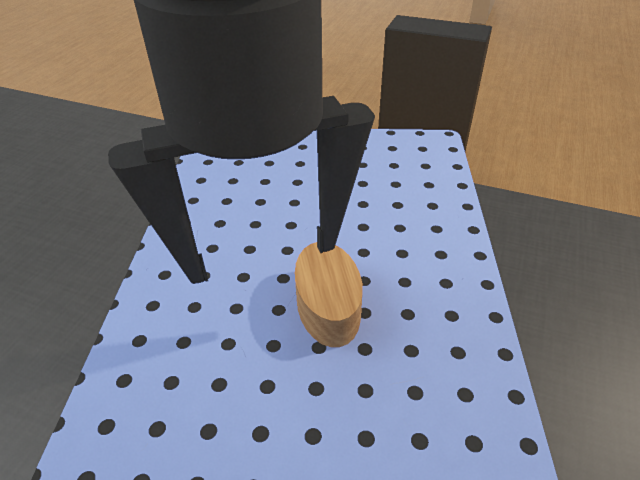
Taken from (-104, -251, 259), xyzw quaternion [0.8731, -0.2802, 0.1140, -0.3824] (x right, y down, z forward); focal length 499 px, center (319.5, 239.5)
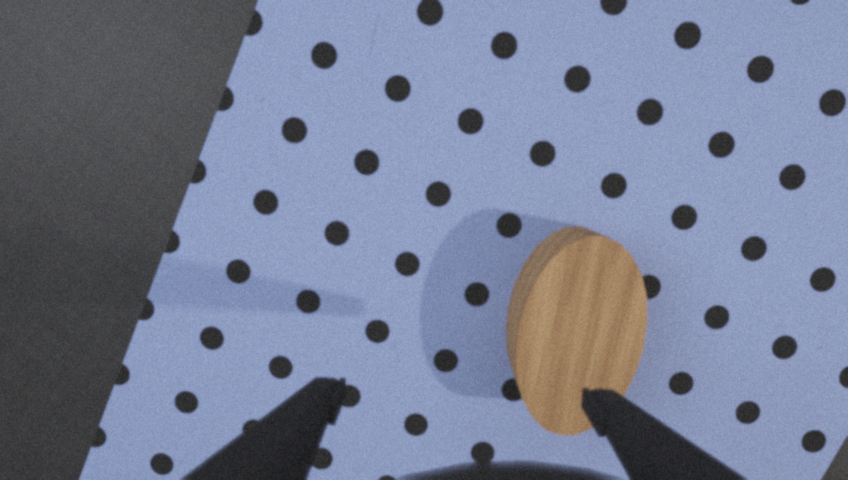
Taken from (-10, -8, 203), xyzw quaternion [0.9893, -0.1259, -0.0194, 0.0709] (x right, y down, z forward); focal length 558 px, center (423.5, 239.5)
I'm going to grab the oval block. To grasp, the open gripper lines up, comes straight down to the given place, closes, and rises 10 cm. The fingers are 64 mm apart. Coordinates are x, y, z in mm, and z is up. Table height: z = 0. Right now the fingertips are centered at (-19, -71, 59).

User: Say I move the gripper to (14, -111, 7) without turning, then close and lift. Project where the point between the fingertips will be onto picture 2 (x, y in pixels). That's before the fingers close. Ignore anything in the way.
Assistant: (569, 412)

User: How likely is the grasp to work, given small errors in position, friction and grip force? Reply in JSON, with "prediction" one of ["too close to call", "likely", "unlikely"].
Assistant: {"prediction": "unlikely"}

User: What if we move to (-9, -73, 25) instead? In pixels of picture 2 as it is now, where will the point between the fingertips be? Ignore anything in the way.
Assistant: (488, 347)

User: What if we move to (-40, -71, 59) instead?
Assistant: (389, 409)

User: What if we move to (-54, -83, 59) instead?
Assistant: (351, 460)

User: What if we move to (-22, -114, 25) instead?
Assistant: (478, 468)

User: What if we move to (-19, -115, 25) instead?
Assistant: (489, 467)

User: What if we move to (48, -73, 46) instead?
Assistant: (686, 325)
